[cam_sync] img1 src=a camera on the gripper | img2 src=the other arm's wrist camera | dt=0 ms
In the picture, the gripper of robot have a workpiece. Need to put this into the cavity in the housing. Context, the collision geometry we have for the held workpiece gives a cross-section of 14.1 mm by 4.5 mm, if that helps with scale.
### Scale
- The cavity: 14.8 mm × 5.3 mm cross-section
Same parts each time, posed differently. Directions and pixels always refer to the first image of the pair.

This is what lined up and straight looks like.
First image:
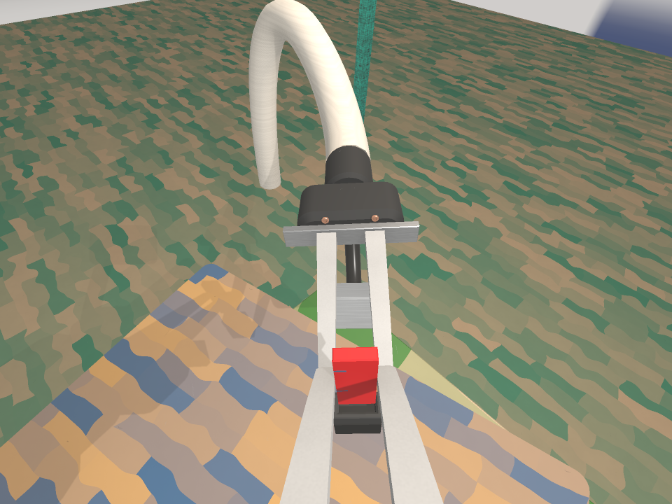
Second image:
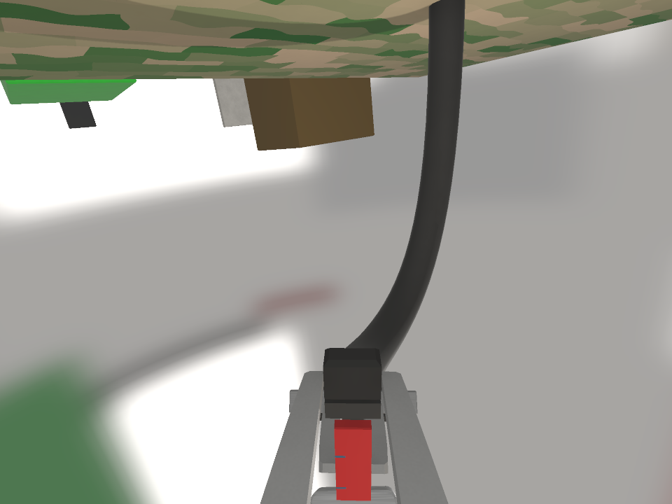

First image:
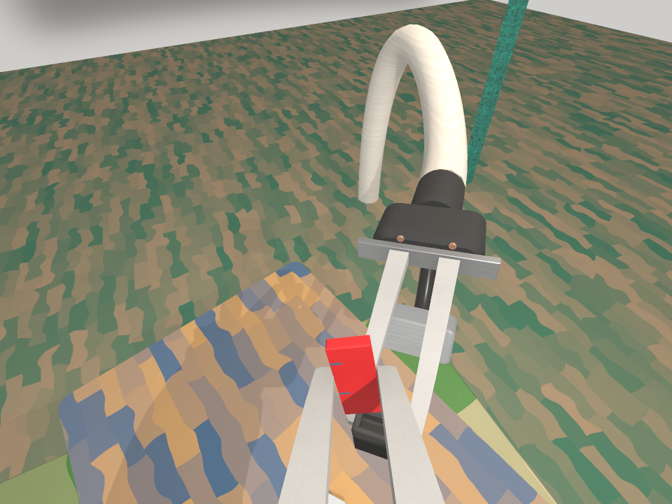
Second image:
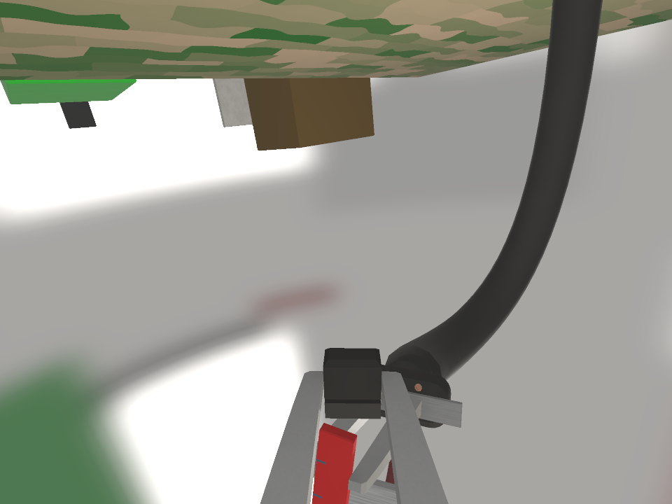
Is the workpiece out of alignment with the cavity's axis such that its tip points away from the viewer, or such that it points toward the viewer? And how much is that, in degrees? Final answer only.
Toward, 7.6°
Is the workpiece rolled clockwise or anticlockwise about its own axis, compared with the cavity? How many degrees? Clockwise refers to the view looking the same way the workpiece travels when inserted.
Anticlockwise, 19.1°
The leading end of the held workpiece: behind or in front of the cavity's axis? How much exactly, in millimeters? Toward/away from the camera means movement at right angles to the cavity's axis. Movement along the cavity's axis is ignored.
Behind, 1.9 mm
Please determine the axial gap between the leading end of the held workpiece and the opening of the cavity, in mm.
11.2 mm
